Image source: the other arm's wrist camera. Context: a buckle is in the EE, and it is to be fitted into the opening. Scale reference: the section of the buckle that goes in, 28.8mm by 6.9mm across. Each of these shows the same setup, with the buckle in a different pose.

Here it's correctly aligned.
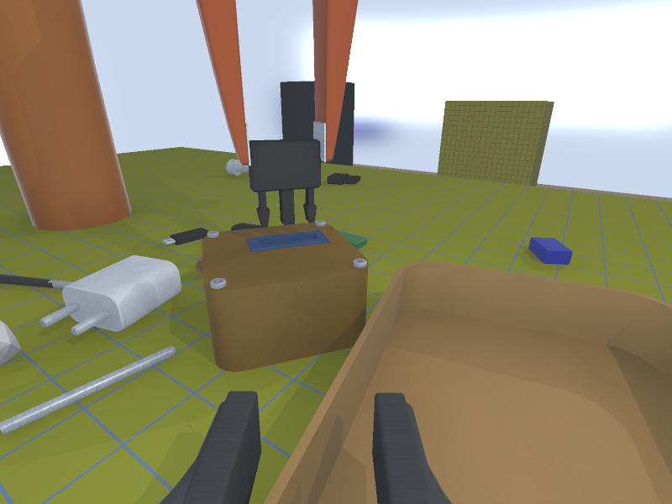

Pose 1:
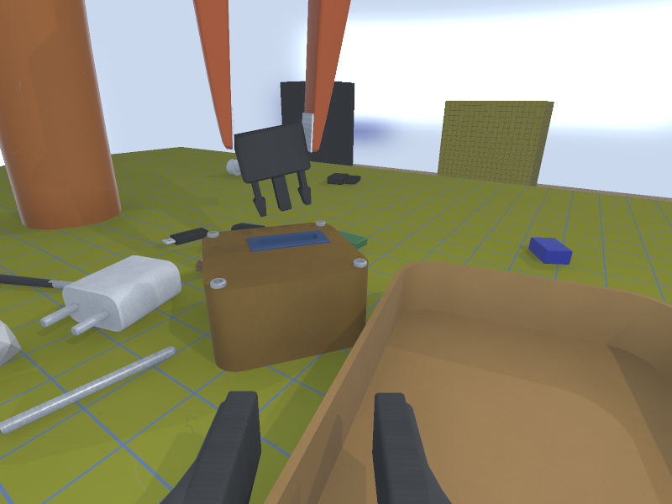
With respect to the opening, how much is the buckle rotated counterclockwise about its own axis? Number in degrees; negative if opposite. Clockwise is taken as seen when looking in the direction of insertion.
0

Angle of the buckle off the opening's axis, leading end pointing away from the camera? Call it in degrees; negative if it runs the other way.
1

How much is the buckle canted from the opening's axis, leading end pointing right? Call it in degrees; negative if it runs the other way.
10

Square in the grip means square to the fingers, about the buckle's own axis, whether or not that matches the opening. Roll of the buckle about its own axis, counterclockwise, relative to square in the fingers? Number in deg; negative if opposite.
0
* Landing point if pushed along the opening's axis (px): (286, 234)

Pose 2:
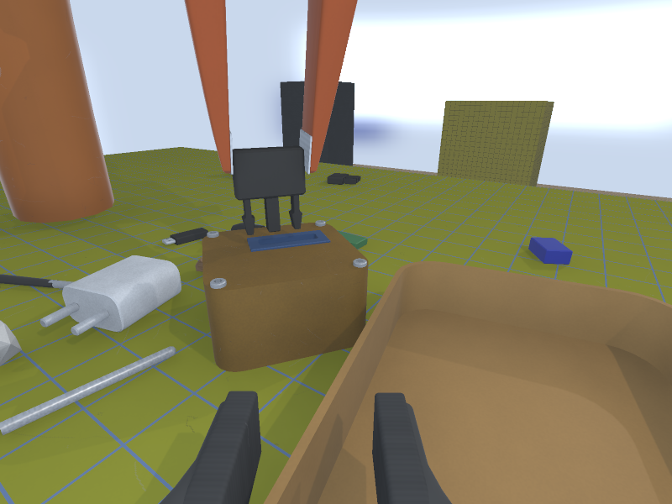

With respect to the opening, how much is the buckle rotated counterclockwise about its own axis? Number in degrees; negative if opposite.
1

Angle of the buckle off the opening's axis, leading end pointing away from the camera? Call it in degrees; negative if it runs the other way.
0

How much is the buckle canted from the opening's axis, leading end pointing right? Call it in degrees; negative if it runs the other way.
1

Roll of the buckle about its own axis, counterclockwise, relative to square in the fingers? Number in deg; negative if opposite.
0
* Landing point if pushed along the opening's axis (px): (274, 239)

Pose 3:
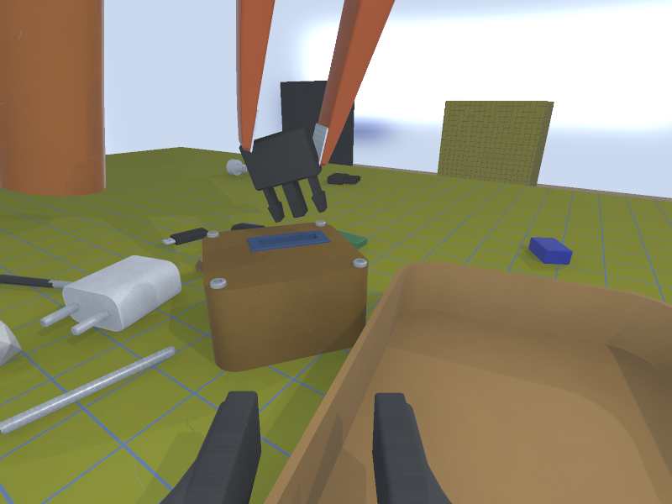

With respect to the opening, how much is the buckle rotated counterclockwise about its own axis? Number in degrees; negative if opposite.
-32

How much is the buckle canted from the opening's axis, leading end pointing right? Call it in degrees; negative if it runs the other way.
17

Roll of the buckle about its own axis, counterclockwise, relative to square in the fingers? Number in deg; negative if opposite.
-34
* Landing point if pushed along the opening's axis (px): (302, 239)

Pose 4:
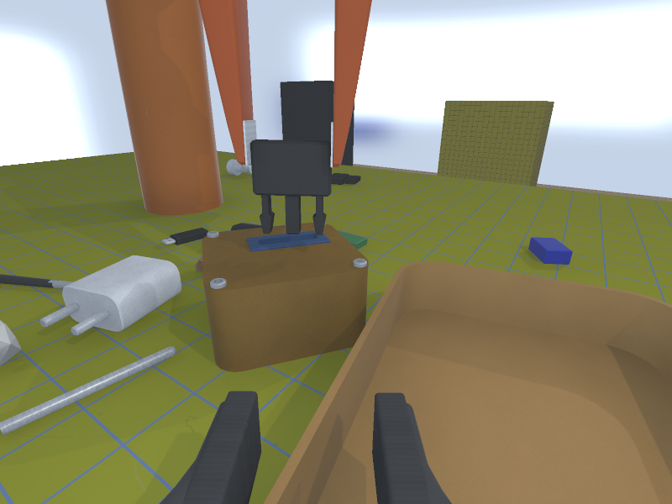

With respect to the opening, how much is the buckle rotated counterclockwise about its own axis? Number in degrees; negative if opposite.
-21

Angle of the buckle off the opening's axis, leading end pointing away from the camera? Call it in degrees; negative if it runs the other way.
-2

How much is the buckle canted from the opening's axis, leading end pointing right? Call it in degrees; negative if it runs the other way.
-1

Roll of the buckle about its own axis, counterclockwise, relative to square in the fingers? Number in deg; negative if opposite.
0
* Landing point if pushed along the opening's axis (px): (294, 252)

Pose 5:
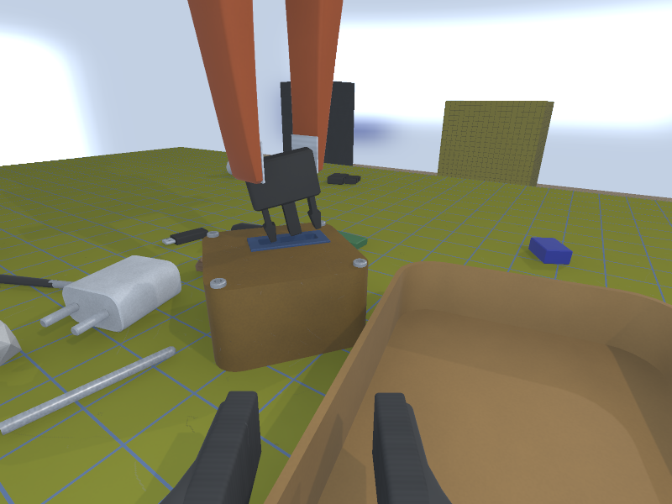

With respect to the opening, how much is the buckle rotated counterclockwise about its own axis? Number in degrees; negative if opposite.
-1

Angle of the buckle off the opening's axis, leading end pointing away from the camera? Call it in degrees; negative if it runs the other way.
4

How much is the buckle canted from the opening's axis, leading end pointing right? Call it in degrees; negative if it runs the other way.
11

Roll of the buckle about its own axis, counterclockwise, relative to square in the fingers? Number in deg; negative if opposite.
-31
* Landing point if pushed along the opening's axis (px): (295, 238)

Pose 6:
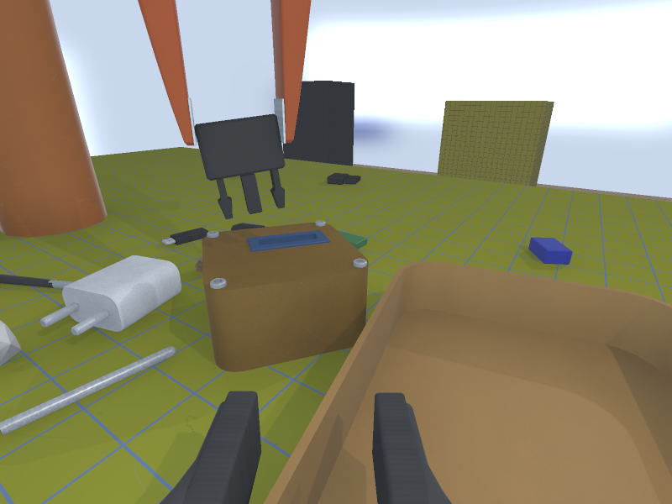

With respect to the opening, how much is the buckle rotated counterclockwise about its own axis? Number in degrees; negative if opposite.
0

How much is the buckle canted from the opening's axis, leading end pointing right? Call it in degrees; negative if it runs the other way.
7

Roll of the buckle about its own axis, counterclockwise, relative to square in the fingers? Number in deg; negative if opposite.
0
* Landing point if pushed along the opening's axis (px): (258, 250)

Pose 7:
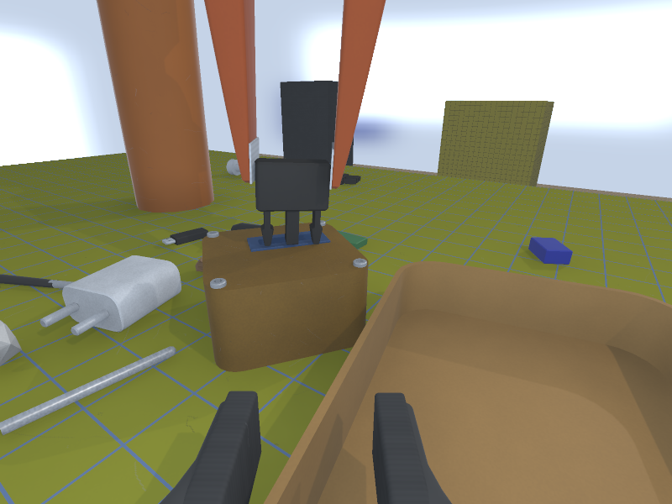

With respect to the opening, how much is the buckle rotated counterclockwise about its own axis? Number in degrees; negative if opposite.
-6

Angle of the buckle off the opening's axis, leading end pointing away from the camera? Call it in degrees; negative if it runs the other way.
4

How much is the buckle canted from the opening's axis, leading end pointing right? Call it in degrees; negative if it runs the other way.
-3

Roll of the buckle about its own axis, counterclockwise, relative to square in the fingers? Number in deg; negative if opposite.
13
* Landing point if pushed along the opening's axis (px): (291, 244)
